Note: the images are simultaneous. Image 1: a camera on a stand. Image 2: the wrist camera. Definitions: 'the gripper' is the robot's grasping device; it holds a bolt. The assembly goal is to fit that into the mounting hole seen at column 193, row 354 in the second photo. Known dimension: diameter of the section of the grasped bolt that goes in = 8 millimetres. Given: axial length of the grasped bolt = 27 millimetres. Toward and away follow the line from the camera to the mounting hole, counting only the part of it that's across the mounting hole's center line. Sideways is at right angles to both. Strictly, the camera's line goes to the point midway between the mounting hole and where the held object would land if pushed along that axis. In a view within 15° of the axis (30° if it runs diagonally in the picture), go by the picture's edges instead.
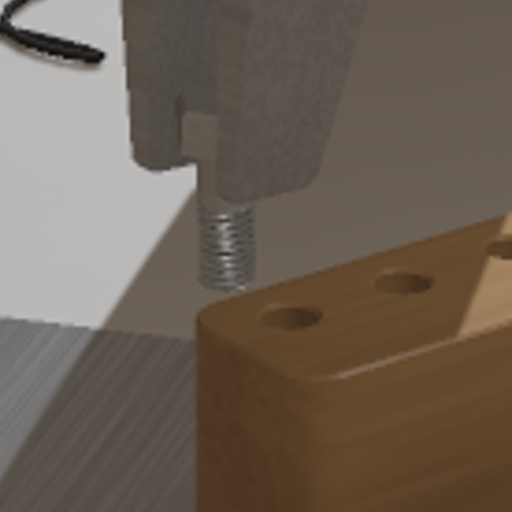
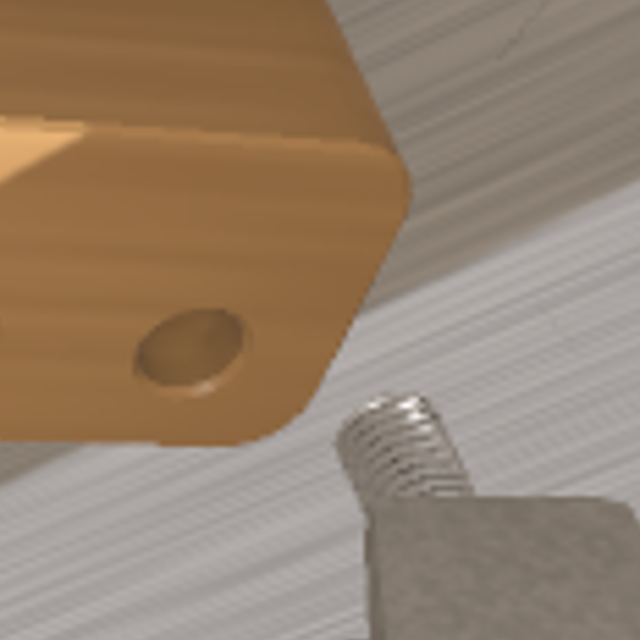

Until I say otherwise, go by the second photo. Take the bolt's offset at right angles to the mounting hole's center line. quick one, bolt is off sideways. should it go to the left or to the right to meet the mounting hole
to the left
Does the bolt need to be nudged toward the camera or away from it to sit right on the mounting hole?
Toward it
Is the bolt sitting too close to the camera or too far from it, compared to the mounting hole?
Too far
